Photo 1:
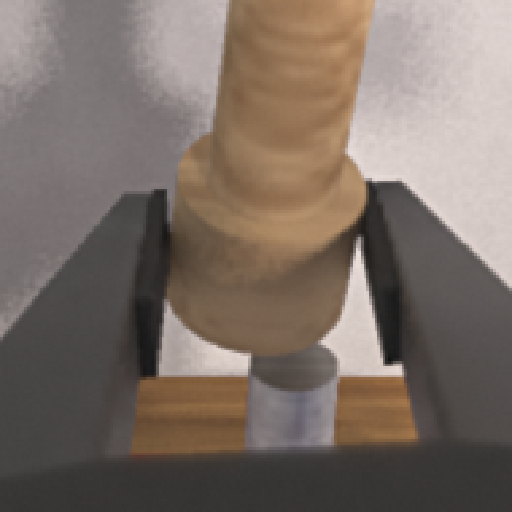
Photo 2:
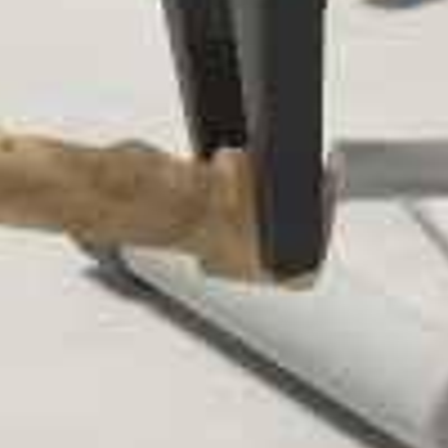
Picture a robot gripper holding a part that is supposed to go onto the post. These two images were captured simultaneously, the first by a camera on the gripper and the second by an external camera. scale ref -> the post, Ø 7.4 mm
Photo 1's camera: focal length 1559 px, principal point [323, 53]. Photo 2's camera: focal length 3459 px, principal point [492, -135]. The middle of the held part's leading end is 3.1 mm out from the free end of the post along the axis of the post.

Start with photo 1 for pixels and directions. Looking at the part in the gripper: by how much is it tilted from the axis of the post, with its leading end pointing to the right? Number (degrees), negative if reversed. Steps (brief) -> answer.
Leading end at [254, 292]
20 mm back along its center line: [285, 102]
If it were straight, that would be at [264, 79]
The difference has a component of 21.9 px to the right
At about 12.86 px/mm, that's 21.9 / 12.86 = 1.7 mm
Its tail end leans asin(1.7 / 20) = 5° that way, so its leading end points to the left
Answer: -5
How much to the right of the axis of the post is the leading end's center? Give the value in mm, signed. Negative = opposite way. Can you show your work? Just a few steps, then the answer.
Leading end at [254, 292], post at [293, 363]
Gap along the axis ≈ 3.1 mm
Pushed straight on, it lands at [253, 322]
Its miss has a component of 42.6 px to the left
Scale that way ≈ 11.99 px/mm
Offset = 42.6 / 11.99 = 3.6 mm
Answer: -3.6
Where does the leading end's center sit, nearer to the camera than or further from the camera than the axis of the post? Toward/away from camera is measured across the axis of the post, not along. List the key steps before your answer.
Photo 1: leading end at [254, 292], post at [293, 363]
Photo 2: leading end at [314, 227], post at [336, 171]
Let g be the gap along the axis, d the offset away from photo 1's camera, and s the offset to the right in photo 1
s ≈ -3.6 mm
In photo 1 it looks 5.7 mm out along the axis: 0.8 g + 0.6 d + 0.01 s = 5.7
In photo 2 it looks 6.4 mm across the axis (down is positive): 0.92 d - 0.39 s = 6.4
Solving: g = 3.1 mm, d = 5.4 mm
Answer: further
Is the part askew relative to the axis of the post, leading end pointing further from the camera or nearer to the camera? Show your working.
If it were straight, the part would be seen about 56° from end-on
It's seen about 47° from end-on
Its tail end leans 56 - 47 = 9° nearer to the camera, so its leading end points further from the camera
Answer: further
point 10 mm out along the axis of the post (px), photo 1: [300, 260]
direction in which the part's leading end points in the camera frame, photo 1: [-0.14, 0.82, 0.56]
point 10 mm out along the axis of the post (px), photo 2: [254, 173]
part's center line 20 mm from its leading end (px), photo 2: [149, 201]
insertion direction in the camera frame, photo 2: [0.94, 0.01, 0.35]
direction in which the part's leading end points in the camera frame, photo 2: [0.93, 0.18, 0.32]
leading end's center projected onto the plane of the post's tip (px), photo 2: [340, 226]
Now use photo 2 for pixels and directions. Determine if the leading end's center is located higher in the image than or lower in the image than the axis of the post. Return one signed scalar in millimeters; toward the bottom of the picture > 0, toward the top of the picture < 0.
6.4
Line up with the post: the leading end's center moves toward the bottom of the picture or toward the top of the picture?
up
